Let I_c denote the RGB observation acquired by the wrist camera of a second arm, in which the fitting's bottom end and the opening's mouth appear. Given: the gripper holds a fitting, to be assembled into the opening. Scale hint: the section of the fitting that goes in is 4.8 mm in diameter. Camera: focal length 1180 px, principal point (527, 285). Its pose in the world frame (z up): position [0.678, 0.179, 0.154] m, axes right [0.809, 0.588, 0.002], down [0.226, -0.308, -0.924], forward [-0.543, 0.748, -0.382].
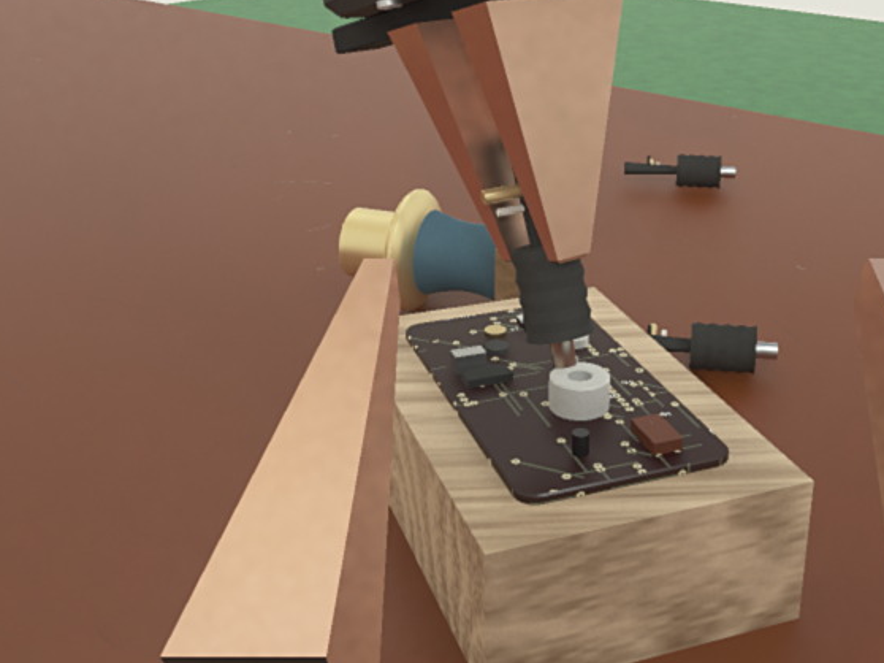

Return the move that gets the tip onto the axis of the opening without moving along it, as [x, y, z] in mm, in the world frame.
[-2.5, 9.1, 0.0]
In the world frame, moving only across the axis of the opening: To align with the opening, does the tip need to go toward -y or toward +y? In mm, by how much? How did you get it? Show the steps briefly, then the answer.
Move to the right ≈ 3.0 mm, along [0.83, 0.55, 0.00]
Move away from the viewer ≈ 8.9 mm, along [-0.55, 0.83, 0.00]
y: 3.0 × 0.55 + 8.9 × 0.83 = 9.0 mm
So: 9.0 mm +y
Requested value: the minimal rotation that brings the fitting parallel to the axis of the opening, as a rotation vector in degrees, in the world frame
[5, 16, 0]
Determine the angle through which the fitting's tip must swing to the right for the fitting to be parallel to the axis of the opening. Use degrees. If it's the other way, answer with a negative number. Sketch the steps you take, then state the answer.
Tip at (565, 365)
20 mm back along its center line: (548, 268)
If it were straight, that would be at (566, 273)
The difference has a component of 18.6 px to the left
At about 5.1 px/mm, that's 18.6 / 5.1 = 3.6 mm
Its rear end leans asin(3.6 / 20) = 10° that way, so its tip points to the right
So: -10
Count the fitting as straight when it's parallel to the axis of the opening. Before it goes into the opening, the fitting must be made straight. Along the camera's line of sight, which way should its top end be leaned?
Toward the camera
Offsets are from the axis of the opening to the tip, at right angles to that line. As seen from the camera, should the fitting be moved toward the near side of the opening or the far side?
far
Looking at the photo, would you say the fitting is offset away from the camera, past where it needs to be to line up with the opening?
No
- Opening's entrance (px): (579, 374)
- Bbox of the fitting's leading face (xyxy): [553, 362, 577, 369]
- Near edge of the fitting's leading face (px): (564, 368)
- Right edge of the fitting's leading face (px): (577, 363)
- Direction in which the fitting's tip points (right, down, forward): [0.17, 0.97, 0.15]
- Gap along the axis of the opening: 6.5 mm
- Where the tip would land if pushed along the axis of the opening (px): (564, 394)
